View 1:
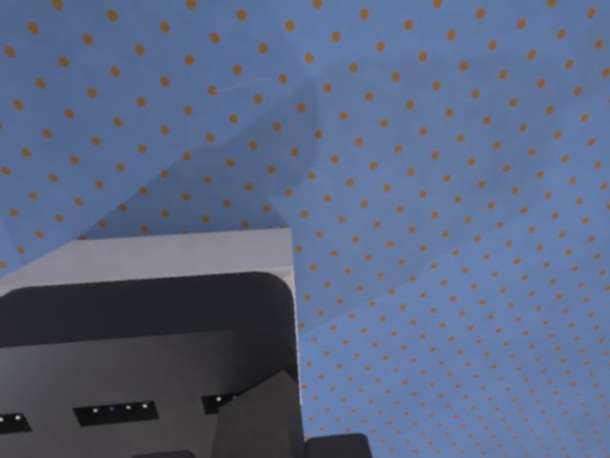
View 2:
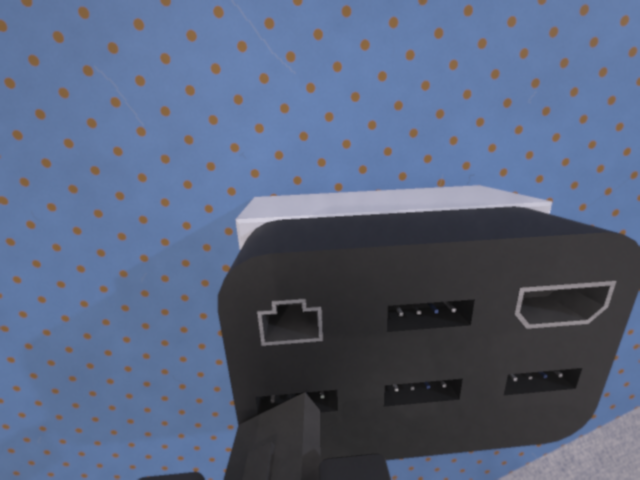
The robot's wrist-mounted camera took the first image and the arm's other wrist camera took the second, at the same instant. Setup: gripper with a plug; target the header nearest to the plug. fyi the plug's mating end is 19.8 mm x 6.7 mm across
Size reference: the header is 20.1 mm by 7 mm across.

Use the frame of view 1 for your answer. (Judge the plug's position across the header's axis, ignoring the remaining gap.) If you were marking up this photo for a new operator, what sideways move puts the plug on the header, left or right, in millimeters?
Left, 4 mm

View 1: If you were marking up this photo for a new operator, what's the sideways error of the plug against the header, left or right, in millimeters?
Right, 4 mm

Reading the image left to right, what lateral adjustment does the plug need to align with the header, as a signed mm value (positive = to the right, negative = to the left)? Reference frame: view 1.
-4 mm

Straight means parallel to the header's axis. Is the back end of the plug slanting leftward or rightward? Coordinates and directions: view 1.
It slants rightward.

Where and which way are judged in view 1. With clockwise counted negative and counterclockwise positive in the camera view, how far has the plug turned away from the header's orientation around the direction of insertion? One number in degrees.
+29.3°

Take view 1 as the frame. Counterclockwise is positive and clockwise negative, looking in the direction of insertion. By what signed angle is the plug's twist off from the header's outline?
+29.3°

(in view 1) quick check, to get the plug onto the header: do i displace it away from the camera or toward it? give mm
away from the camera, 4 mm

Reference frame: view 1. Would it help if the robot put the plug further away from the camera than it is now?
Yes

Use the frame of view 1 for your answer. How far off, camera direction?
4 mm too close to the camera.
